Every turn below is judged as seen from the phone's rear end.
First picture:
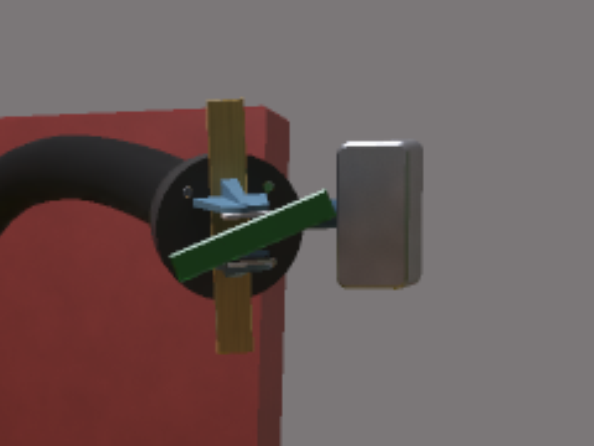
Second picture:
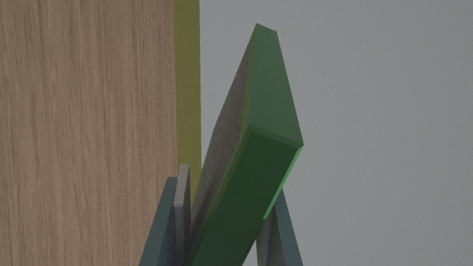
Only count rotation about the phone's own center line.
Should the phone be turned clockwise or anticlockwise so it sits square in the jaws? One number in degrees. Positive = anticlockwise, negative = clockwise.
20
